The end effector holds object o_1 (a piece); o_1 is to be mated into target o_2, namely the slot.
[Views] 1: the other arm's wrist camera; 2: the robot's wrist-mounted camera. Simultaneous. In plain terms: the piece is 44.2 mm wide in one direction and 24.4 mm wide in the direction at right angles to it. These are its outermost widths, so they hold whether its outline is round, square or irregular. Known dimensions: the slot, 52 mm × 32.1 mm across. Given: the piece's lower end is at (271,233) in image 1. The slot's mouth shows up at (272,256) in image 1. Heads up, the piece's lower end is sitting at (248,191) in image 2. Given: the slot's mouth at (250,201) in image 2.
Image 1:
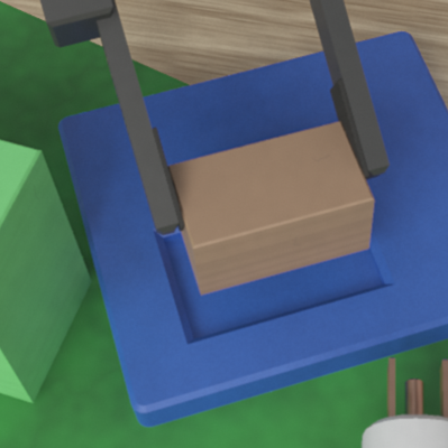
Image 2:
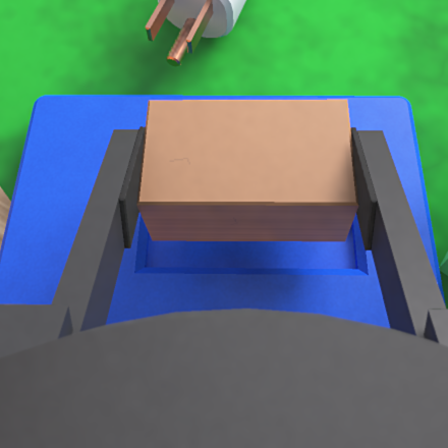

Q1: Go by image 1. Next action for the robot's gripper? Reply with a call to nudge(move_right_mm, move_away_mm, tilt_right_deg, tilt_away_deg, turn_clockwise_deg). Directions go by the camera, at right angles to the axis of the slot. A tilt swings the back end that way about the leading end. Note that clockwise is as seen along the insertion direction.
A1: nudge(-0.3, -1.3, -1, 0, 0)
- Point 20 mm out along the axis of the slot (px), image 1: (269,215)
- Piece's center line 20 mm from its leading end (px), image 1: (269,189)
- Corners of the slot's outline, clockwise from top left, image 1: (161,233), (345,182), (385,280), (192,335)
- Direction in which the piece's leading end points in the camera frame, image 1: [0.00, 0.47, 0.88]
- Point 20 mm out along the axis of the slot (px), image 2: (251,169)
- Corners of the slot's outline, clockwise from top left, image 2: (155,144), (347,145), (359,266), (143,264)
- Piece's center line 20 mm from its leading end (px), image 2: (247,156)
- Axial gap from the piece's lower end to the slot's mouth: 10 mm
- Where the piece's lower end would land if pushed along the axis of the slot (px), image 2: (248,206)
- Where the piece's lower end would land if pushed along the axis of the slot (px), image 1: (273,252)
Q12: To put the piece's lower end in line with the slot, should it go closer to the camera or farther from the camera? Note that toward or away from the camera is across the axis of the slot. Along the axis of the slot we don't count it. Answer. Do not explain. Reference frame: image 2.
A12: Farther
